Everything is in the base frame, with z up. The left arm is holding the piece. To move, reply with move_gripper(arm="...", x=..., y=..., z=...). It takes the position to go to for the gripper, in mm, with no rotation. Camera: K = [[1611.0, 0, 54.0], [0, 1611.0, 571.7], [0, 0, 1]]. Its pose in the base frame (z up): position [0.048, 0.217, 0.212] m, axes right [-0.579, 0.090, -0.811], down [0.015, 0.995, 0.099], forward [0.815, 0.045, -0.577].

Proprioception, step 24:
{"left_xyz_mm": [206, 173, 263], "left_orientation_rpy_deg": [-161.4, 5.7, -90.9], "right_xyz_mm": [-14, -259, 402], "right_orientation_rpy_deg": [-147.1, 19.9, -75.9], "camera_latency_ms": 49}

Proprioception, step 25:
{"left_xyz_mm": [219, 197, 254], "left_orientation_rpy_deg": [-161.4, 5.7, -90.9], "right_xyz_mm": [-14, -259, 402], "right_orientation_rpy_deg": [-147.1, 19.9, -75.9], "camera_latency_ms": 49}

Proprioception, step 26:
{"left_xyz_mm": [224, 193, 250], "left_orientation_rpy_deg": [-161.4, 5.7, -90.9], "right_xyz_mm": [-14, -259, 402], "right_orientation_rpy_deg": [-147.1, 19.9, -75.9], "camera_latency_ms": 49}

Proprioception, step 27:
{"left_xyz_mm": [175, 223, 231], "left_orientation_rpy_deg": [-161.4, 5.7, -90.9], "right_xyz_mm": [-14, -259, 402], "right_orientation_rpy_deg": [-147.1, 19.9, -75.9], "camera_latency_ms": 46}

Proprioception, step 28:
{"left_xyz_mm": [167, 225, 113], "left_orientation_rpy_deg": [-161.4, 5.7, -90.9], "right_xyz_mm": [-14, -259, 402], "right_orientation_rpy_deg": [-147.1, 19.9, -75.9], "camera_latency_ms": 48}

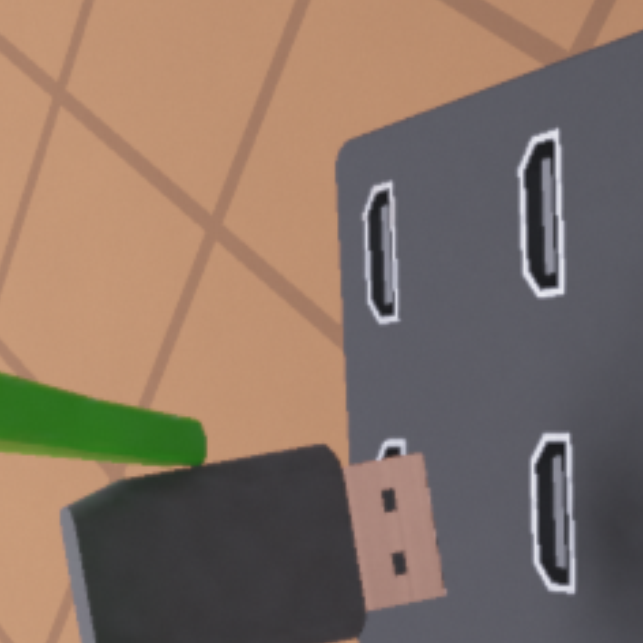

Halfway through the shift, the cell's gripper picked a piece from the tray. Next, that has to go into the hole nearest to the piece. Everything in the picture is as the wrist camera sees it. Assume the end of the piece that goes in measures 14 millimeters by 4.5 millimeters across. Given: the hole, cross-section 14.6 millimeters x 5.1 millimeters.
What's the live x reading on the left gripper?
167 mm
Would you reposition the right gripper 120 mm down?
move_gripper(arm="right", x=-14, y=-259, z=282)
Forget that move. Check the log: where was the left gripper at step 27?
[175, 223, 231]
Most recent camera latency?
48 ms
